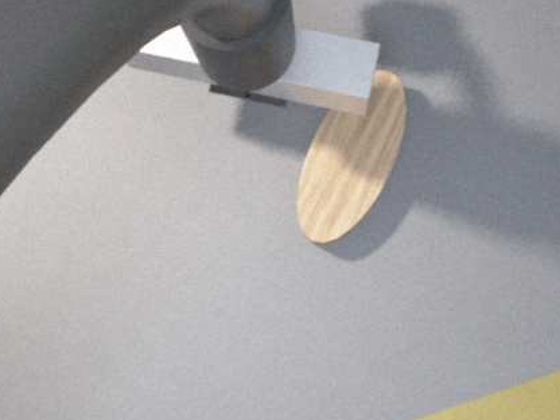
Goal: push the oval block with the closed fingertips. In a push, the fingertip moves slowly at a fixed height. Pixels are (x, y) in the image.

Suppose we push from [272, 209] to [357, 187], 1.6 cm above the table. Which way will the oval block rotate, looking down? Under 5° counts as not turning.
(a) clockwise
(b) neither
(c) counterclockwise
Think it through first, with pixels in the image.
In the image, it goes mostly right.
The center of mass is at [351, 159].
The push's line passes below the center of mass.
Pushing right, below the center of mass, turns it counterclockwise.
Answer: c
